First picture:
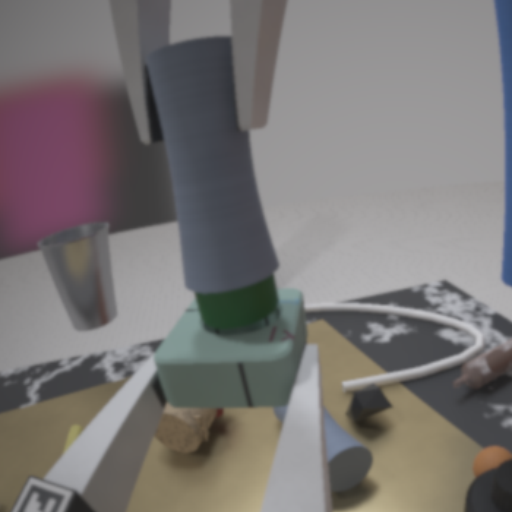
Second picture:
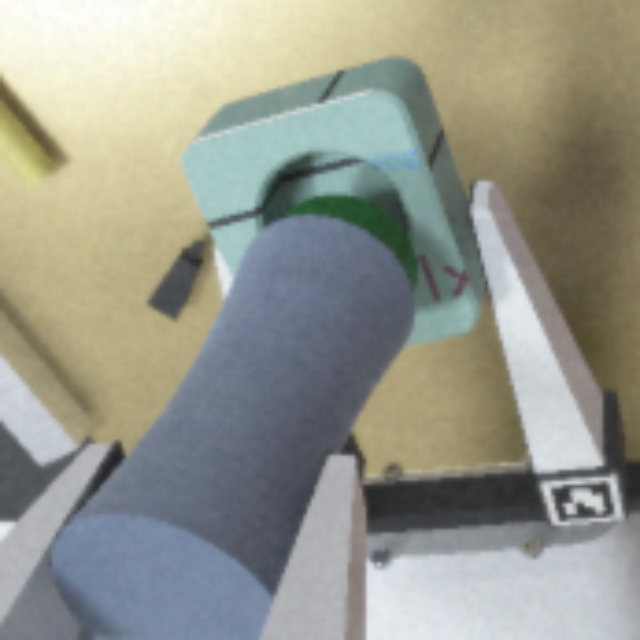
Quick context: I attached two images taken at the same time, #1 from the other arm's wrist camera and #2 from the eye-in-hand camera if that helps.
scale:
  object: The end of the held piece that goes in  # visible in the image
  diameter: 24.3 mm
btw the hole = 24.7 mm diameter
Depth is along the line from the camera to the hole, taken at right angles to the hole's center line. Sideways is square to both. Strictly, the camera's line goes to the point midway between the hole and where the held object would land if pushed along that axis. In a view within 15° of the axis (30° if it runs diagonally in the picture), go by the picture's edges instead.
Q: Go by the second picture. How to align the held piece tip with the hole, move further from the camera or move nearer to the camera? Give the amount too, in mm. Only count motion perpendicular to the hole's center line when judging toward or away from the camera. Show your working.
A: The second picture: leading end at (346, 258), hole at (332, 224)
The first picture: leading end at (240, 310), hole at (240, 314)
Let g be the gap along the axis, d the offset away from the second picture's camera, and s the offset to the right in the second picture
s ≈ 4.4 mm
In the second picture it looks 3.9 mm out along the axis: 0.53 g + 0.85 d - 0.02 s = 3.9
In the first picture it looks 1.2 mm out along the axis: 0.91 g - 0.2 d - 0.36 s = 1.2
Solving: g = 3.6 mm, d = 2.4 mm
Answer: 2.4 mm nearer

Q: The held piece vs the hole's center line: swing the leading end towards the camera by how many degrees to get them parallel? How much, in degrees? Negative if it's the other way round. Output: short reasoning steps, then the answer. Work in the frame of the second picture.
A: If it were straight, the held piece would be seen about 33° from end-on
It's seen about 35° from end-on
Its back end leans 35 - 33 = 2° further from the camera, so its leading end points nearer to the camera
Answer: -2

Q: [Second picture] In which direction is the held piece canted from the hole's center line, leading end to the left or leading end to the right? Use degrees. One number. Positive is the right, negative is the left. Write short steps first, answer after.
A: Leading end at (346, 258)
50 mm back along its center line: (238, 463)
If it were straight, that would be at (260, 464)
The difference has a component of 20.2 px to the left
At about 8.01 px/mm, that's 20.2 / 8.01 = 2.5 mm
Its back end leans asin(2.5 / 50) = 3° that way, so its leading end points to the right
Answer: 3

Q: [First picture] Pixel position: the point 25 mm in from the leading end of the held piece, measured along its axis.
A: (222, 228)

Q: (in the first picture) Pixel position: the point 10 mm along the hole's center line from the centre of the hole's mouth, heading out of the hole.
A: (235, 284)

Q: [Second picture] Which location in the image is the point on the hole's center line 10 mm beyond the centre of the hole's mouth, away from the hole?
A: (317, 255)

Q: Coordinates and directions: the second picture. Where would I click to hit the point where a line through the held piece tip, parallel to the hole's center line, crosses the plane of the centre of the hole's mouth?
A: (351, 247)

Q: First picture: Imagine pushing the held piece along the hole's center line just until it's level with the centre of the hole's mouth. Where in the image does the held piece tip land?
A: (242, 321)

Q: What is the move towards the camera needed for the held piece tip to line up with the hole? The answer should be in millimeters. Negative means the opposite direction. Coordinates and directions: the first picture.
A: -5.1
